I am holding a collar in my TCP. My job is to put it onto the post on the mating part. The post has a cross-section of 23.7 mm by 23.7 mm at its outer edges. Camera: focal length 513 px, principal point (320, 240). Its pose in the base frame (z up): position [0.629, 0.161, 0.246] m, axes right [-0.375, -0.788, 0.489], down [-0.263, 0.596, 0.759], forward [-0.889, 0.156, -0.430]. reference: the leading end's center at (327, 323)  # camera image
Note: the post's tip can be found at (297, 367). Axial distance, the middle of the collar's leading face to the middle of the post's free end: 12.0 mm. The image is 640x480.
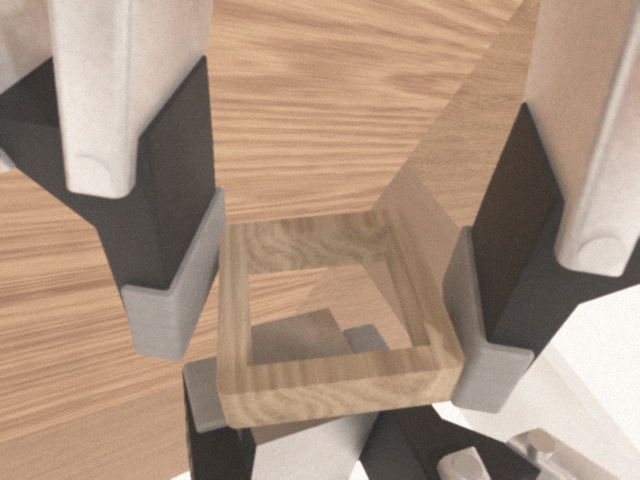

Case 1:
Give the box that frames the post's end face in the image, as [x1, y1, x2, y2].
[217, 307, 382, 446]
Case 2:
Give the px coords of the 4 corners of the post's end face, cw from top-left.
(217, 333), (328, 307), (382, 404), (256, 446)
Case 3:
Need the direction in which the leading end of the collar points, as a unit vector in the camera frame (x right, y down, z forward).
[0.01, 0.73, 0.69]
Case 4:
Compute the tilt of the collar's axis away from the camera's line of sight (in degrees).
37.4
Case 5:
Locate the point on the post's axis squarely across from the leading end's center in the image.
(306, 327)
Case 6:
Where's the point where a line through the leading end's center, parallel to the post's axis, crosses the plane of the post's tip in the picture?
(316, 363)
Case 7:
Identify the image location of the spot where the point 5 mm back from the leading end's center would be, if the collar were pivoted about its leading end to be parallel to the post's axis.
(332, 304)
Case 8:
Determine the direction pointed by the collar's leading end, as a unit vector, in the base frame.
[-0.81, 0.53, 0.26]
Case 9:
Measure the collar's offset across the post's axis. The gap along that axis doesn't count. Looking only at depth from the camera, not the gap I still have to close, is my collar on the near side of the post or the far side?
It's on the far side.
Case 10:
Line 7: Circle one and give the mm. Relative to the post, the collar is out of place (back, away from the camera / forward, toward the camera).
Back, away from the camera, 2.0 mm
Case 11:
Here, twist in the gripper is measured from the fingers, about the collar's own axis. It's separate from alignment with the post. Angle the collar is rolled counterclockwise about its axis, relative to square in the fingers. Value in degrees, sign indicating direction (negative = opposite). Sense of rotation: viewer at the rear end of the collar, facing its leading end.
14.9
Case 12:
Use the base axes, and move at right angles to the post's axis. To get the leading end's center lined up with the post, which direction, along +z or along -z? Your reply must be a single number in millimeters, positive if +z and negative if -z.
-0.8
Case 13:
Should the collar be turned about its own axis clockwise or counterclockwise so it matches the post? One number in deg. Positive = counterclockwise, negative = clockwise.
16.2
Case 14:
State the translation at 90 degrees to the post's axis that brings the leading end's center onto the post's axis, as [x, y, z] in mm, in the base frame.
[2.5, 2.9, -0.8]
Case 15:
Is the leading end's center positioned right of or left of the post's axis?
Right
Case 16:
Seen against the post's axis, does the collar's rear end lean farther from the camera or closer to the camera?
Closer
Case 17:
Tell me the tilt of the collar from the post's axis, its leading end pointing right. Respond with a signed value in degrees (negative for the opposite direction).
9.3
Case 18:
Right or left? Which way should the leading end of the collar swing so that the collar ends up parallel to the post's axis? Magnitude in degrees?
9.3° left
